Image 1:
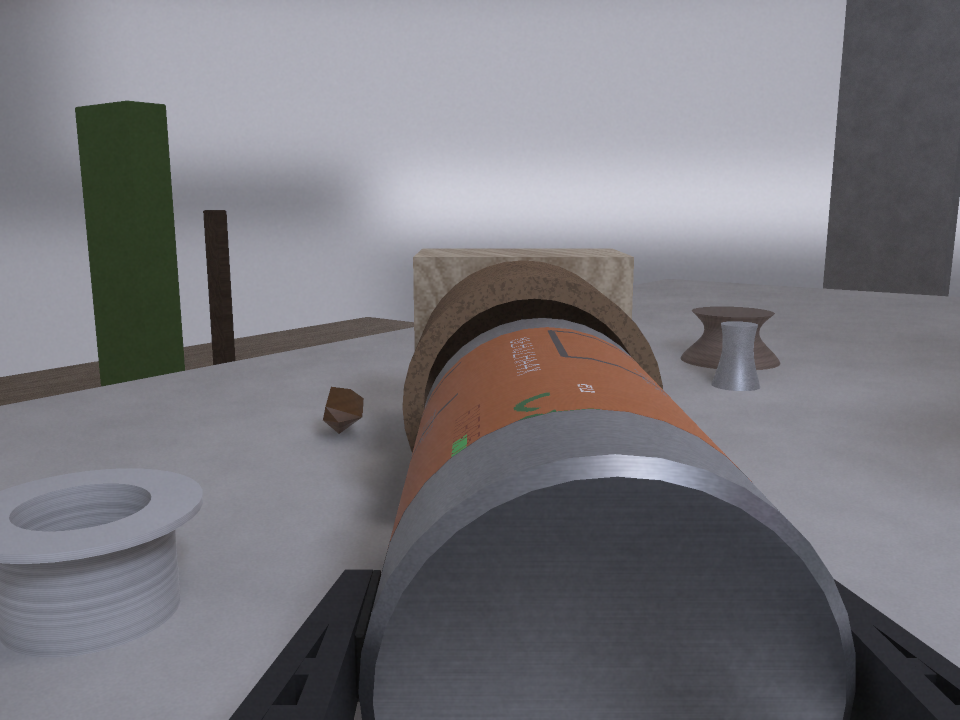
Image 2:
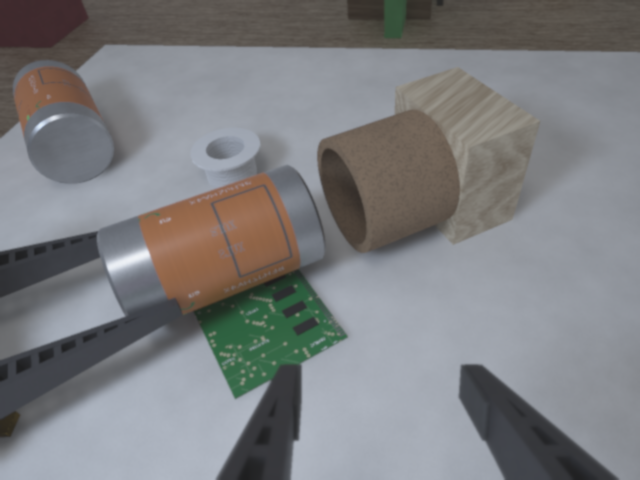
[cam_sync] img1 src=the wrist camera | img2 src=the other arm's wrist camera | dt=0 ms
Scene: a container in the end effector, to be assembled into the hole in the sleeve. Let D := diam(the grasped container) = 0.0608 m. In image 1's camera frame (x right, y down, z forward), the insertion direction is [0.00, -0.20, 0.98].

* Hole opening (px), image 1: (533, 407)
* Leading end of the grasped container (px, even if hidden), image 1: (539, 434)
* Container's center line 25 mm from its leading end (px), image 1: (548, 465)
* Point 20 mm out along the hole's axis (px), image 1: (537, 426)
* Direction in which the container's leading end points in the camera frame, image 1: [0.00, -0.19, 0.98]
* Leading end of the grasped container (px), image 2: (305, 211)
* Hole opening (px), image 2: (342, 197)
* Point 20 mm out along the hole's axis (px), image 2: (313, 207)
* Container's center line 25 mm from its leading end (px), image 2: (267, 225)
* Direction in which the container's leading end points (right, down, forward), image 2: [0.90, -0.35, 0.24]
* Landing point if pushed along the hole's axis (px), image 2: (342, 197)
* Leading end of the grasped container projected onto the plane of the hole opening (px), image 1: (533, 409)

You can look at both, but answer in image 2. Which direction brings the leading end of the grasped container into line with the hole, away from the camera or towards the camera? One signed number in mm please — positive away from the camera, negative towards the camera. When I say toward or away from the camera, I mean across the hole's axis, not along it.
-0.3
